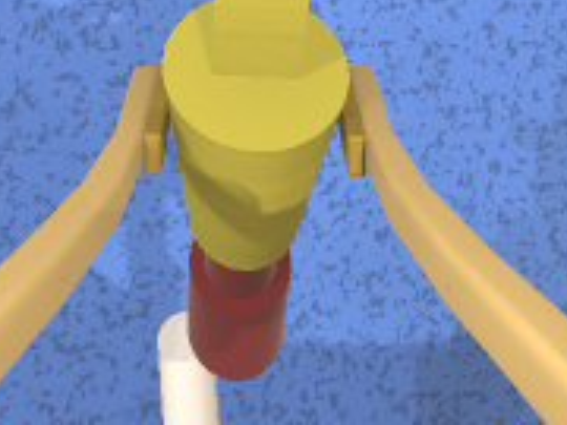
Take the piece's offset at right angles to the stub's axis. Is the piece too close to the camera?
Yes.
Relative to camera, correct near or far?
Far
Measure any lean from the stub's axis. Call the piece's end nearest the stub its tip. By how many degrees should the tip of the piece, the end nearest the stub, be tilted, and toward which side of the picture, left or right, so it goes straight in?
4° to the right
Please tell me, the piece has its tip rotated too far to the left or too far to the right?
Too far to the left.
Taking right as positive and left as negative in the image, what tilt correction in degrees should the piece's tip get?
4°
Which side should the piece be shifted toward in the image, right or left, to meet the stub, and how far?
Left, 8.6 mm
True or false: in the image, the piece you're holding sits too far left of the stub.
False
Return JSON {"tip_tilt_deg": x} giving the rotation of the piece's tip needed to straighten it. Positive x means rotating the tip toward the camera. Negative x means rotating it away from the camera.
{"tip_tilt_deg": 19}
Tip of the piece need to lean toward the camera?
Yes
